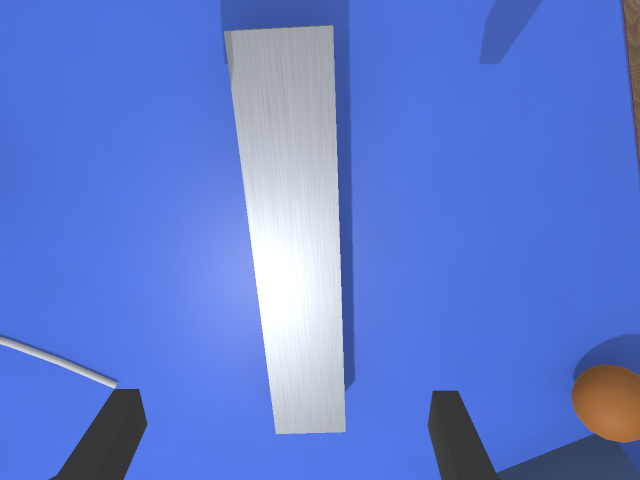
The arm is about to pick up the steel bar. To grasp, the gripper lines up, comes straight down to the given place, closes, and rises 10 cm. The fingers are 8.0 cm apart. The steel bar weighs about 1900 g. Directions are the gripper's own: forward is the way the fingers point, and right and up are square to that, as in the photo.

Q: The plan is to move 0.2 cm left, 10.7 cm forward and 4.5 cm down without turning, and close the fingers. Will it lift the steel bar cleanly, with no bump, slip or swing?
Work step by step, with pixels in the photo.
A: Open fingertips: [226, 314] and [375, 315]
Their height above the table: 1.1 cm
Way in: clear.
The fingers overlap it by 1.8 cm from their tips.
Width at the pads: 3.9 cm
Once gripped, the pads press on it head-on.
Weight: about 1900 g
Center of mass: [299, 260], 3.6 cm horizontally from the middle of where it's gripped
That's more twist than the pads can resist.
Answer: No

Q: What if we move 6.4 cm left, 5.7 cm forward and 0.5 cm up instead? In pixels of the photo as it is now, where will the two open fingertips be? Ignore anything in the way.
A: [29, 283] and [234, 284]

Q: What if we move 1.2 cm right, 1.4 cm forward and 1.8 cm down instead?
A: [206, 413] and [452, 414]

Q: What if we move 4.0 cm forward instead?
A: [183, 320] and [406, 321]

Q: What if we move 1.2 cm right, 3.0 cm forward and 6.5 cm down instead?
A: [228, 467] and [426, 468]
